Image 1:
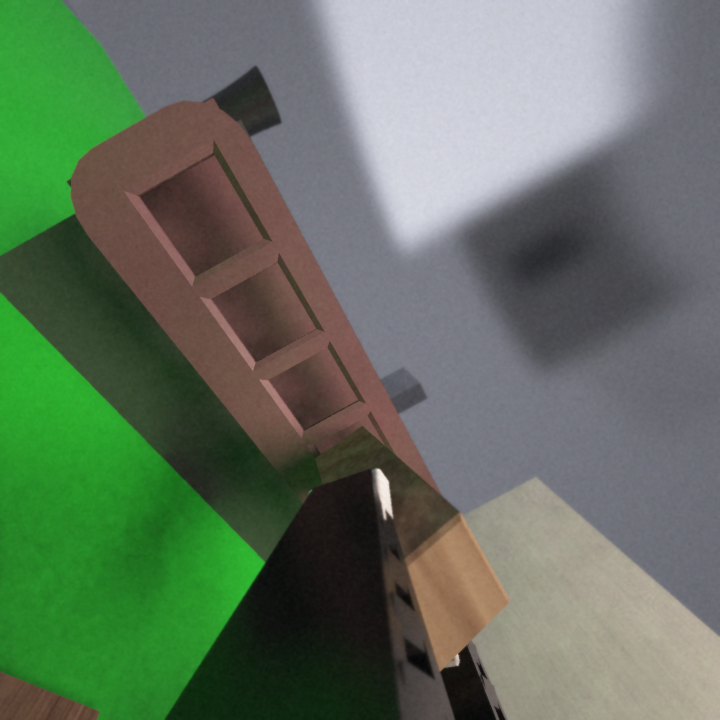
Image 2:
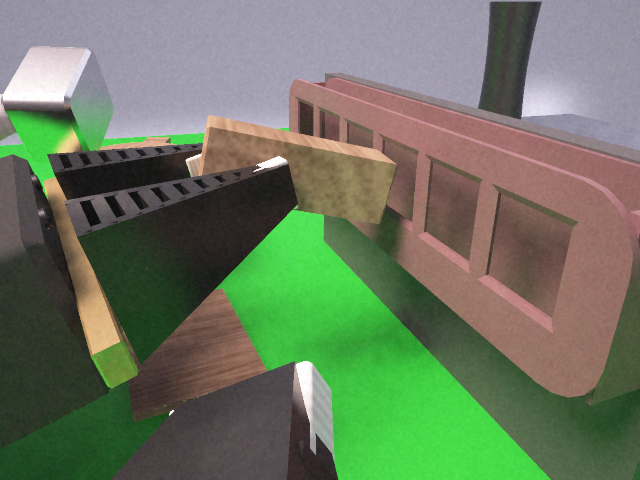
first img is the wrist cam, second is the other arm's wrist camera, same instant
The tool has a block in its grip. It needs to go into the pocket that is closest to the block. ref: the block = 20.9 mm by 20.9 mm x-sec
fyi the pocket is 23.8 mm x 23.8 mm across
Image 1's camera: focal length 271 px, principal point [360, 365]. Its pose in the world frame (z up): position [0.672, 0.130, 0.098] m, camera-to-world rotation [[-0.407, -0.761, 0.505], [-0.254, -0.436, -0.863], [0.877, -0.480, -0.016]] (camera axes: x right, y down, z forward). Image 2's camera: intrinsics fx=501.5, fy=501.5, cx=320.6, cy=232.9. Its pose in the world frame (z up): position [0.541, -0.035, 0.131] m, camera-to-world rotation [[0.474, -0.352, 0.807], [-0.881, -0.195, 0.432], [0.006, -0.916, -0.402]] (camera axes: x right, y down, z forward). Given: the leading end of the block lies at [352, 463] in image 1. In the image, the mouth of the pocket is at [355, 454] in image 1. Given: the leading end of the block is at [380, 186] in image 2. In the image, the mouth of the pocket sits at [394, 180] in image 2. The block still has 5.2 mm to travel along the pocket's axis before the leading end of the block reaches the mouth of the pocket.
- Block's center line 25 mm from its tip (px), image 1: [373, 495]
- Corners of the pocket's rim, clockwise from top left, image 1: [313, 446], [368, 417], [393, 461], [343, 488]
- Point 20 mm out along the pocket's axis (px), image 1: [363, 491]
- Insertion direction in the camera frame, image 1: [-0.15, -0.30, 0.94]
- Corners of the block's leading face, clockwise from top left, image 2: [379, 152], [397, 166], [381, 221], [365, 203]
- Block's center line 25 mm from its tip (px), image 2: [311, 173]
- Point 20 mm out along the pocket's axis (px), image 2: [341, 187]
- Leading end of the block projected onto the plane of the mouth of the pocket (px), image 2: [393, 184]
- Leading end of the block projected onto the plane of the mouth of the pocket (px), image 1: [351, 455]

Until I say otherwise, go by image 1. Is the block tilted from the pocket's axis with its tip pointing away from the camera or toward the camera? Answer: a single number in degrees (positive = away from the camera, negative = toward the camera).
14
